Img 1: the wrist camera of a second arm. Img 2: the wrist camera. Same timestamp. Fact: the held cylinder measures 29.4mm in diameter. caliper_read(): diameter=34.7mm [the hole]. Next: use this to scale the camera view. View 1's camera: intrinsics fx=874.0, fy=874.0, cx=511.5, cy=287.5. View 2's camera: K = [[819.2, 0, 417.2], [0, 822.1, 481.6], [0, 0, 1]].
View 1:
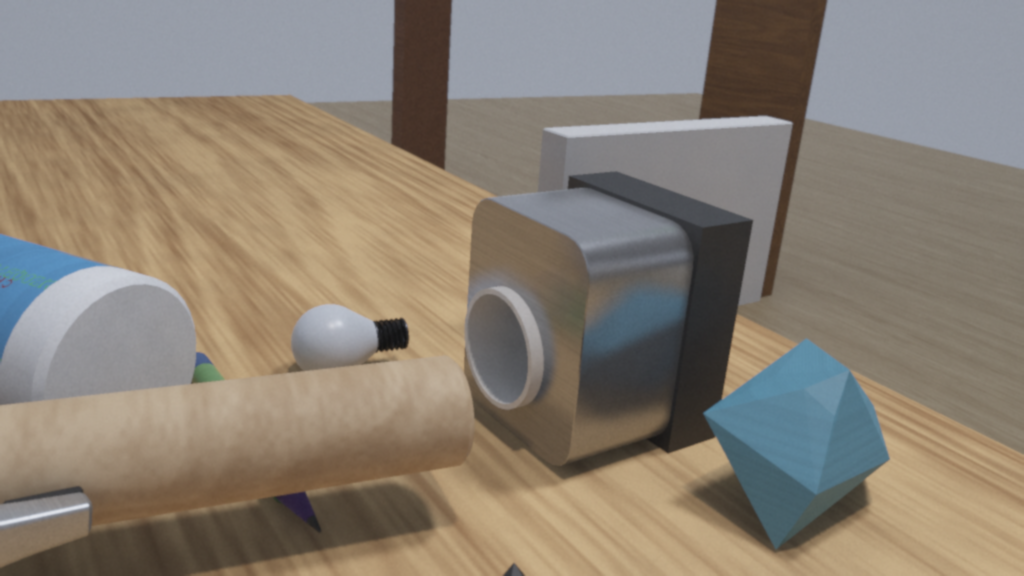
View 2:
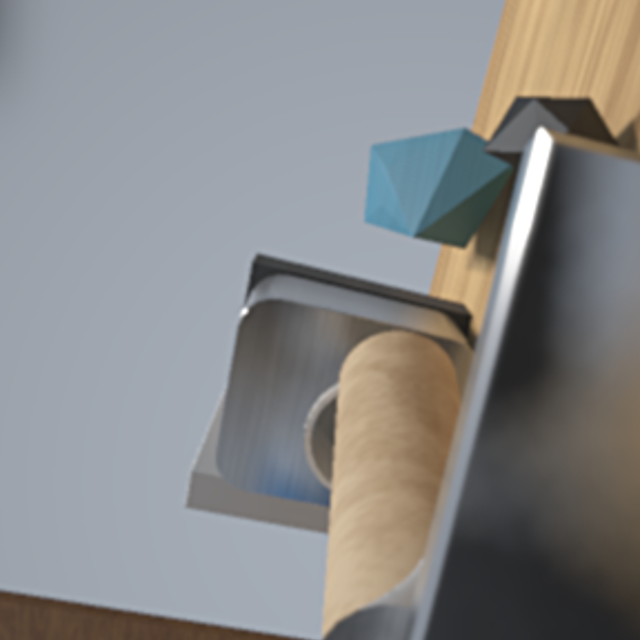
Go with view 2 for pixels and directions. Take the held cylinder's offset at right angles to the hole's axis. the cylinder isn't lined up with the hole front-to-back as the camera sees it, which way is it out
forward, toward the camera

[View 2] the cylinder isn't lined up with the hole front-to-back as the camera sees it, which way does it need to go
back, away from the camera

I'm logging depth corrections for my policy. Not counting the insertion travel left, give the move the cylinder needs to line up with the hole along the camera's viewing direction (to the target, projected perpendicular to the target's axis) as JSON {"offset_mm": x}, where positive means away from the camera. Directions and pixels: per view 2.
{"offset_mm": 26.0}

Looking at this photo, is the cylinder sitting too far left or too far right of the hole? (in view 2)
It's sitting too far right.

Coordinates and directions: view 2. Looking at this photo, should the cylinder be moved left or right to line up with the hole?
It should be moved left.

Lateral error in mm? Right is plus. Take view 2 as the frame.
10.8 mm

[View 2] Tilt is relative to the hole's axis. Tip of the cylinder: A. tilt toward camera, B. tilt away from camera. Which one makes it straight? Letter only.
B

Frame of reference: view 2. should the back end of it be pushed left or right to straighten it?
right
